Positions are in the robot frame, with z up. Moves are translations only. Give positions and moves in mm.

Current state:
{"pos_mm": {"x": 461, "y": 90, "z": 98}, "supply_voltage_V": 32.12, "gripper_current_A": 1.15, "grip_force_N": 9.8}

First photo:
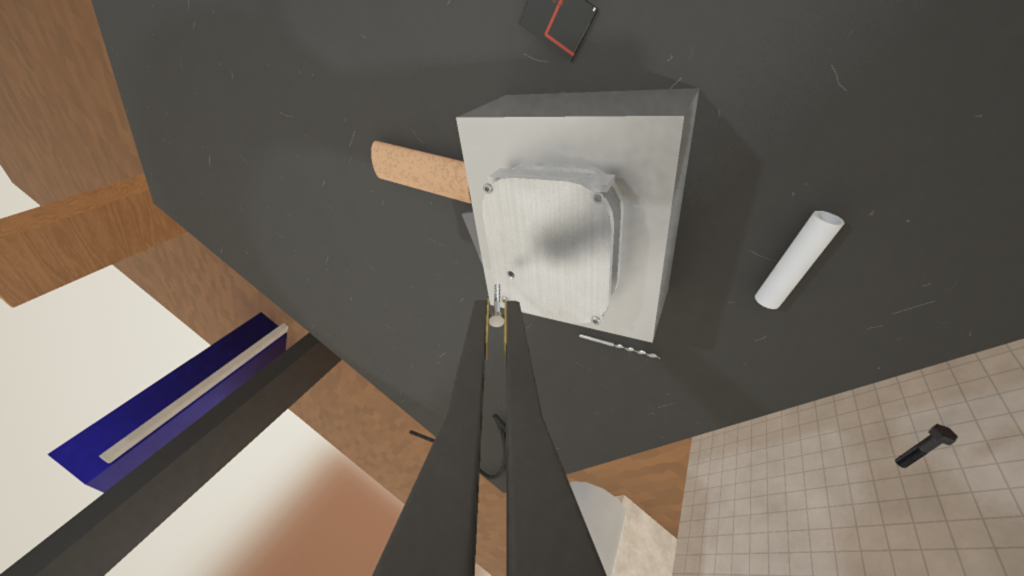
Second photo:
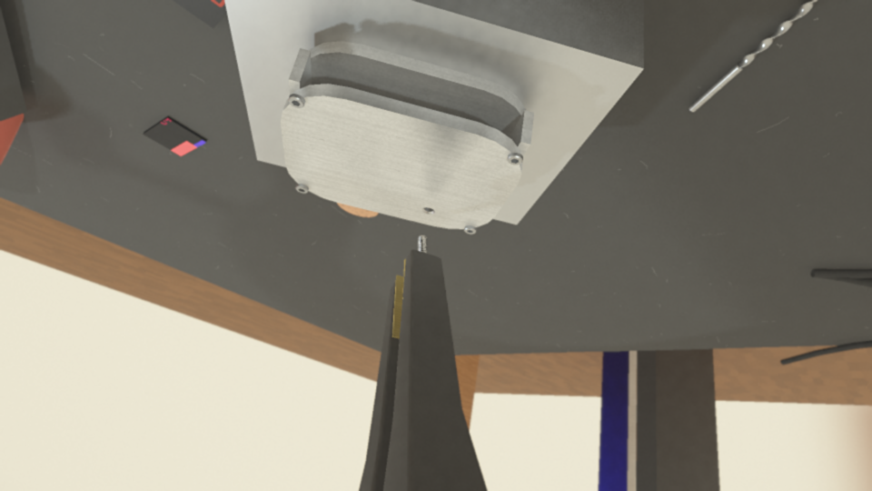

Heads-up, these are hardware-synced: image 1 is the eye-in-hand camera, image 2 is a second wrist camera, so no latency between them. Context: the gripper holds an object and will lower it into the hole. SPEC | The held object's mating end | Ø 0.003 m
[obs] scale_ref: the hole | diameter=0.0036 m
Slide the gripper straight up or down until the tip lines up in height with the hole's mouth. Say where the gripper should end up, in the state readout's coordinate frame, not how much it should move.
{"x": 461, "y": 90, "z": 88}
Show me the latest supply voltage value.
32.12 V
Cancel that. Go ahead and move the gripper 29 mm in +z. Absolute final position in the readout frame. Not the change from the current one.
{"x": 461, "y": 90, "z": 127}
